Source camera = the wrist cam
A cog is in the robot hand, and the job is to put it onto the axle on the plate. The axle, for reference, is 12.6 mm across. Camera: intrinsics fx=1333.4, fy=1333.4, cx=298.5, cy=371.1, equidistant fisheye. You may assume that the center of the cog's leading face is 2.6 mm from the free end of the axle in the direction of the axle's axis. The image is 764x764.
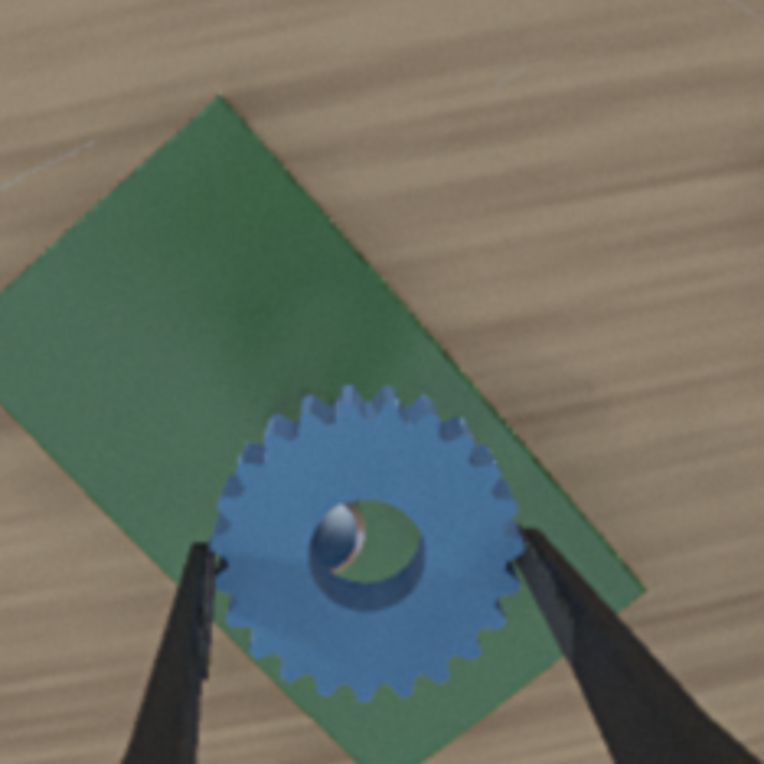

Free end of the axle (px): (316, 536)
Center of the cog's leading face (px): (365, 529)
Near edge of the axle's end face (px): (310, 498)
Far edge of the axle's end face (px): (323, 572)
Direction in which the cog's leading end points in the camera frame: [0.04, -0.16, 0.99]
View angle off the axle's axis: 23 degrees
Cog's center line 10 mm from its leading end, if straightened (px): (372, 560)
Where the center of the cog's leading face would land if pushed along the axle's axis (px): (364, 522)

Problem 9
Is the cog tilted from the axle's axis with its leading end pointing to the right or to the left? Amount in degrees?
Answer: 3 degrees right

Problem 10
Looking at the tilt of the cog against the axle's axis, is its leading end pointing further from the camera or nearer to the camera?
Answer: Further

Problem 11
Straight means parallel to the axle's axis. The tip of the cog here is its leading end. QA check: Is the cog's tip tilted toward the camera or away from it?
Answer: The tip is tilted 7° away from the camera.

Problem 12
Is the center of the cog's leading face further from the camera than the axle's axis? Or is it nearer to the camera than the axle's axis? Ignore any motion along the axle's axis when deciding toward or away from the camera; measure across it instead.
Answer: Nearer

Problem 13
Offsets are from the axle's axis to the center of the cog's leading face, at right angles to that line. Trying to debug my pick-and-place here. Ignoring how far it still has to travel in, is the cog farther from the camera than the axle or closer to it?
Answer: Closer
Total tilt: 8 degrees
